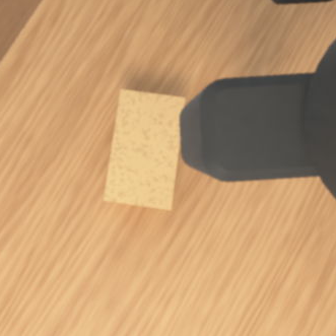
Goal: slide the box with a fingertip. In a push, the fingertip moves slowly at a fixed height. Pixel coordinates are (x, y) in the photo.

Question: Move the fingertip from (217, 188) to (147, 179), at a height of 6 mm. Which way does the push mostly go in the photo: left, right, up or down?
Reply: left

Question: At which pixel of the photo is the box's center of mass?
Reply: (145, 150)

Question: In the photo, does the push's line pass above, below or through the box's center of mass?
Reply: Below it

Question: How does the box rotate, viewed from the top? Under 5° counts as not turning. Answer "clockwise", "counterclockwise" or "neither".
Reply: clockwise
